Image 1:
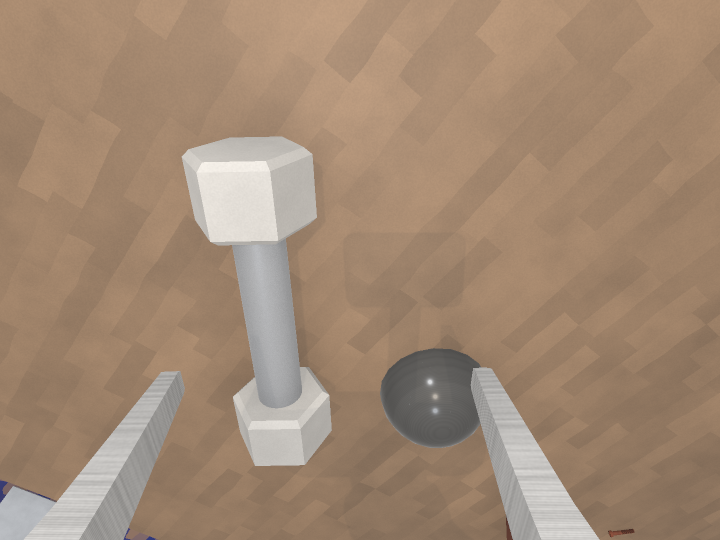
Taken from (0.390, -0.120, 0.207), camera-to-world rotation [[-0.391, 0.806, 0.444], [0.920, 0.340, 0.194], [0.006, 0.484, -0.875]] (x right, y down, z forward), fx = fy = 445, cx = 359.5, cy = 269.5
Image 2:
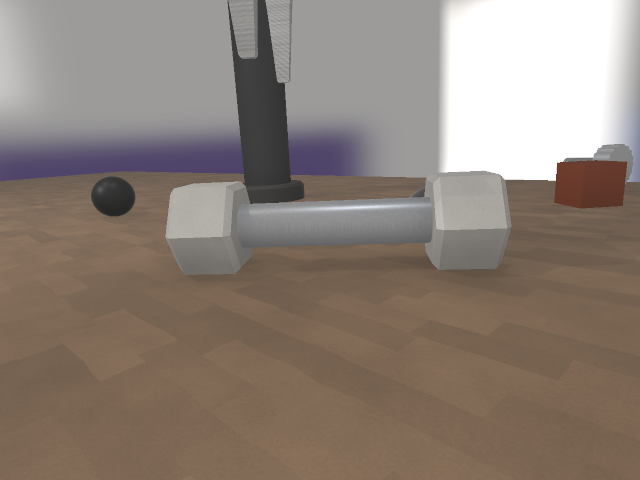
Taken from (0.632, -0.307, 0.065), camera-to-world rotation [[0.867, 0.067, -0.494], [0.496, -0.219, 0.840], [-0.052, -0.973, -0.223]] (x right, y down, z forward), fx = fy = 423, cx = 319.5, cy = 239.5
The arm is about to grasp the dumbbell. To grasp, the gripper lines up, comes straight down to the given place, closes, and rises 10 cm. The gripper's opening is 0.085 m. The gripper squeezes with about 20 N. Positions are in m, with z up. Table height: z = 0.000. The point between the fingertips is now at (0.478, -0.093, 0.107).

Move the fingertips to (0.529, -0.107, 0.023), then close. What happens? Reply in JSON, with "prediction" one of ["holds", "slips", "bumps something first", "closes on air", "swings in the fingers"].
{"prediction": "holds"}

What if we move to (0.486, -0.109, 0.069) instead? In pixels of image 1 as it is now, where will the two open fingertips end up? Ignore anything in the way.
(167, 311) and (397, 308)

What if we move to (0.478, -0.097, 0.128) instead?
(139, 431) and (476, 427)

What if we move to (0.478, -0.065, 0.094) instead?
(279, 376) and (535, 373)
